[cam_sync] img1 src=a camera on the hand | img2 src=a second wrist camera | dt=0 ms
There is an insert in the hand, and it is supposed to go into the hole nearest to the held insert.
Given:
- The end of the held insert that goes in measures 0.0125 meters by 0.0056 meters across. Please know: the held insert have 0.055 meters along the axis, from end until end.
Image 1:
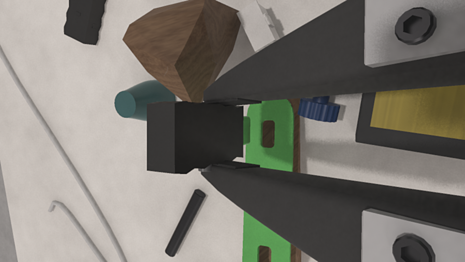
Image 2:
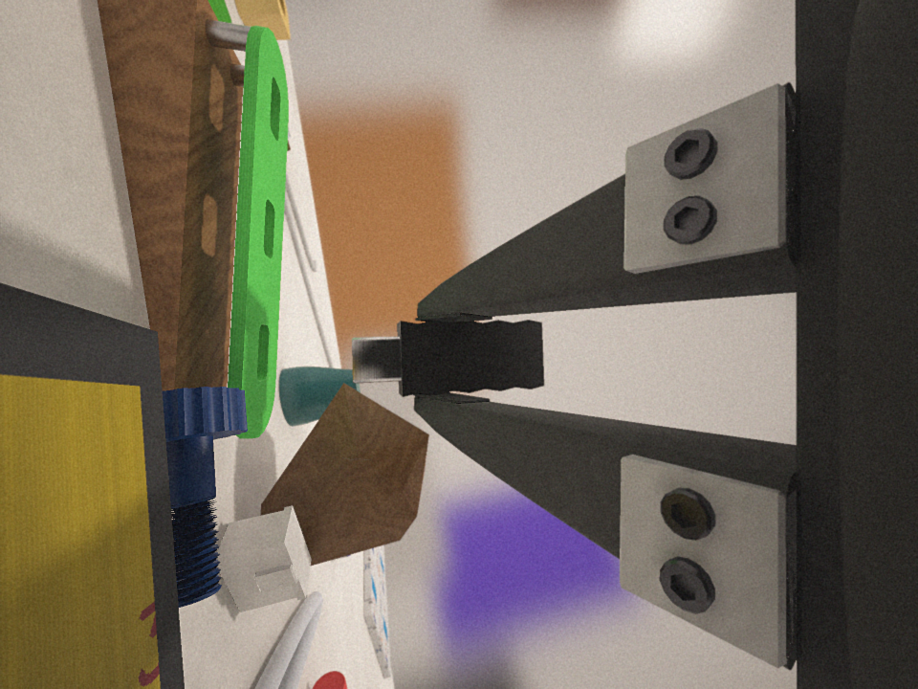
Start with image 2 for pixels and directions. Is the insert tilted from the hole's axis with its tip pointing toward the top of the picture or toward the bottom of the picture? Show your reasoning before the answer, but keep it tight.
Tip at (352, 360)
50 mm back along its center line: (521, 354)
If it were straight, that would be at (526, 365)
The difference has a component of 10.5 px toward the top of the picture
At about 3.31 px/mm, that's 10.5 / 3.31 = 3.2 mm
Its rear end leans asin(3.2 / 50) = 4° that way, so its tip points toward the bottom of the picture
=> down
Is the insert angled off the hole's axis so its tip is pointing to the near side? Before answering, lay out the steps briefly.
Tip at (352, 360)
50 mm back along its center line: (521, 354)
If it were straight, that would be at (526, 365)
The difference has a component of 4.6 px to the far side
At about 1.13 px/mm, that's 4.6 / 1.13 = 4.1 mm
Its rear end leans asin(4.1 / 50) = 5° that way, so its tip points to the near side
=> yes
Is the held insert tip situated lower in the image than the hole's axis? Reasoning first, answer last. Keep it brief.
Tip at (352, 360), hole at (263, 352)
Gap along the axis ≈ 21.4 mm
Pushed straight in, it lands at (268, 358)
Its miss has a component of 5.0 px toward the bottom of the picture
Scale that way ≈ 3.87 px/mm
Offset = 5.0 / 3.87 = 1.3 mm
=> yes
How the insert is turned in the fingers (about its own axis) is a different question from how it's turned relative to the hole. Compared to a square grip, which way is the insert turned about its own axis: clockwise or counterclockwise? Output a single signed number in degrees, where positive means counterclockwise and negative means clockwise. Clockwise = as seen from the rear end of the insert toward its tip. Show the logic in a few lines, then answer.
Across its tip, its midline runs from (351, 338) to (353, 382)
Square in the fingers, that would run from (351, 338) to (353, 382)
So it's rolled about 0°
=> 0
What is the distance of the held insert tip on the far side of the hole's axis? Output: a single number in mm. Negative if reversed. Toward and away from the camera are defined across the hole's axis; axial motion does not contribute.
4.5
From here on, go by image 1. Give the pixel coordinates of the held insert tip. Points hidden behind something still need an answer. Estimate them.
(244, 130)
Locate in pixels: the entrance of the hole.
(267, 133)
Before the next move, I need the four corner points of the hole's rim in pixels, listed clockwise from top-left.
(261, 119), (275, 119), (274, 148), (260, 147)
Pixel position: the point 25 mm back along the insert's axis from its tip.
(216, 132)
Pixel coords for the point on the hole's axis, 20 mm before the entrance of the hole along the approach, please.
(255, 133)
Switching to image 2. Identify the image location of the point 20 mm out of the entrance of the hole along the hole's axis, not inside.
(345, 355)
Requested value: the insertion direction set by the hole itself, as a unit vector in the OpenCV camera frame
[-0.98, -0.04, -0.17]
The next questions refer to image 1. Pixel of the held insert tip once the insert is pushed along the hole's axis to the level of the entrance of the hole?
(259, 130)
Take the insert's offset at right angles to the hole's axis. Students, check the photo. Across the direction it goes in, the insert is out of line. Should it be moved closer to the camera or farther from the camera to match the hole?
Closer
